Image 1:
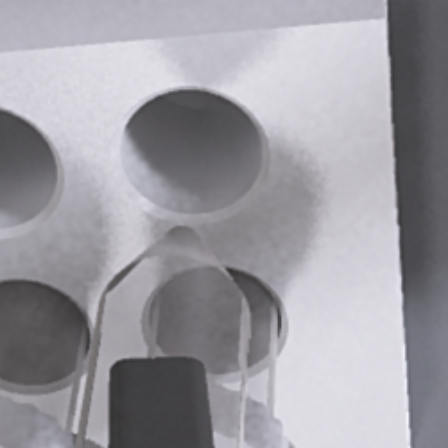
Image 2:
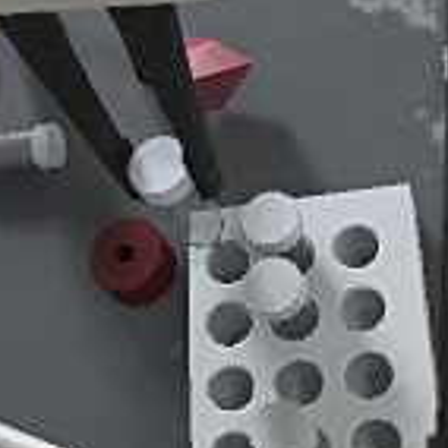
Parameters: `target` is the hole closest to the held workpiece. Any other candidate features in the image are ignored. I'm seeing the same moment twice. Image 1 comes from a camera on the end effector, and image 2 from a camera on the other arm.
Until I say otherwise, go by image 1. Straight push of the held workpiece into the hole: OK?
Yes. It's lined up and straight, so push it straight in.
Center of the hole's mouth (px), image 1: [190, 157]
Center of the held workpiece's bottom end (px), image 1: [182, 240]
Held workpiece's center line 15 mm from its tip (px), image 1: [173, 318]
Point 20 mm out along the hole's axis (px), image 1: [180, 251]
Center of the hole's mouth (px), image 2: [228, 262]
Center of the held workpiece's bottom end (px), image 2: [214, 243]
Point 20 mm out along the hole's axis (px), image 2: [212, 241]
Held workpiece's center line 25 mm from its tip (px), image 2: [192, 213]
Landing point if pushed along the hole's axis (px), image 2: [227, 262]
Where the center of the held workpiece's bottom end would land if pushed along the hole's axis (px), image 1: [192, 156]
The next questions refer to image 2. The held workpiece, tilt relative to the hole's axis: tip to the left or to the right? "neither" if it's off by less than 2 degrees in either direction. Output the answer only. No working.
neither
